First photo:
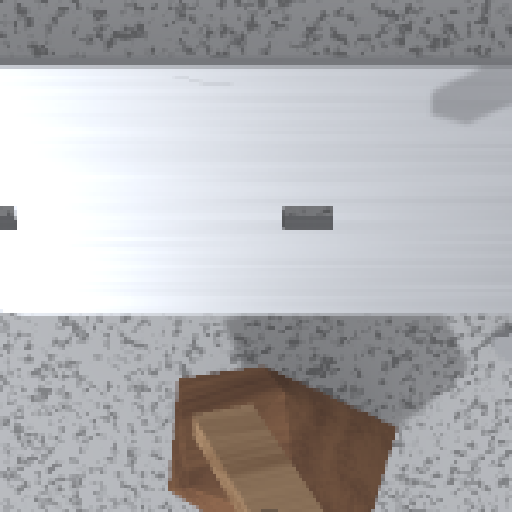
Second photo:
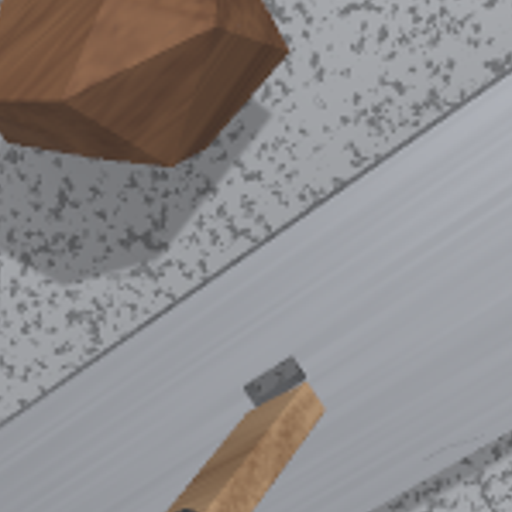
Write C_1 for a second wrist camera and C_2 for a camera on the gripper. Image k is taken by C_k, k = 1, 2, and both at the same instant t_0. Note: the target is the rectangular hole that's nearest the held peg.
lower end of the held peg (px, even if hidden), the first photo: (223, 419)
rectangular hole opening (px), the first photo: (307, 218)
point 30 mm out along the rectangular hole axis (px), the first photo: (302, 287)
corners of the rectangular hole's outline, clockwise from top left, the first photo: (281, 206), (333, 206), (333, 230), (282, 230)
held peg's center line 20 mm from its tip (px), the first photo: (268, 494)
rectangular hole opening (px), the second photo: (274, 382)
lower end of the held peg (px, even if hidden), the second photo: (287, 409)
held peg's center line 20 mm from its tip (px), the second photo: (214, 503)
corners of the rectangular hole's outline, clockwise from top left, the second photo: (242, 387), (292, 355), (307, 378), (257, 410)
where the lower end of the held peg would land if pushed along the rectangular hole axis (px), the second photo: (303, 297)
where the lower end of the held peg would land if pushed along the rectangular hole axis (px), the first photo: (249, 264)
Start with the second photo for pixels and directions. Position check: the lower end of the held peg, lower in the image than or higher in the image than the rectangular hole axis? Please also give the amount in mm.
higher, 13.0 mm
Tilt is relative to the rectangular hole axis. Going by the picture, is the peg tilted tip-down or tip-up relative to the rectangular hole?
tip-up
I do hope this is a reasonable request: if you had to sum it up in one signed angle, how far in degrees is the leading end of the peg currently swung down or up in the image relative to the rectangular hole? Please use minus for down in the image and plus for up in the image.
+12°
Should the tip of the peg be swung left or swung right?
It should be swung left.
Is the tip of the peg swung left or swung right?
It's swung right.
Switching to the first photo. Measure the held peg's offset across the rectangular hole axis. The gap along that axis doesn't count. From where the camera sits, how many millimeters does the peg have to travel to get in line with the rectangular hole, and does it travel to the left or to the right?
9.2 mm, to the right
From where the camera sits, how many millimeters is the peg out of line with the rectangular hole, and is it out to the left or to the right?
9.2 mm, to the left
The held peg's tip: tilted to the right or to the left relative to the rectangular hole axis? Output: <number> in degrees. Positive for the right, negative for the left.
-21
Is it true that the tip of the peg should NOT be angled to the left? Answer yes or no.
yes
